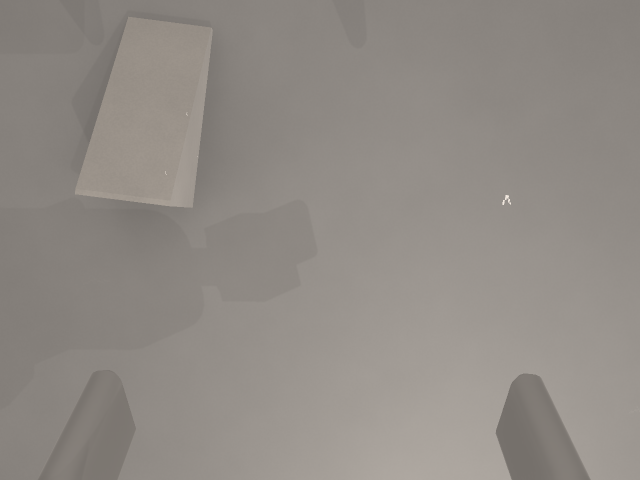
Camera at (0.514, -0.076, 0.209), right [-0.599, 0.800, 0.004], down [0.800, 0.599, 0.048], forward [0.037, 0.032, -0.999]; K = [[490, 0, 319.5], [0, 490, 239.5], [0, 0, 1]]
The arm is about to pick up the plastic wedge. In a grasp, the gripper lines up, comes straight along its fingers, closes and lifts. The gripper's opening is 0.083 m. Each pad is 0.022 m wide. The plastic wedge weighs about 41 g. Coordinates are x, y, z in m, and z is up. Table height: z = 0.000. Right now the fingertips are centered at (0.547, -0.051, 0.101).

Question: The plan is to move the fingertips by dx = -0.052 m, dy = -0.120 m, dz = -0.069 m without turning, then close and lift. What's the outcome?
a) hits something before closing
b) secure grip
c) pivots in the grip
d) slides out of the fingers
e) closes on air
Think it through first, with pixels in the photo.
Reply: Open fingertips: (14, 11) and (249, 14)
Their height above the table: 0.032 m
Way in: clear.
Between the pads: nothing. They close 0.018 m to the side of it.
Answer: e
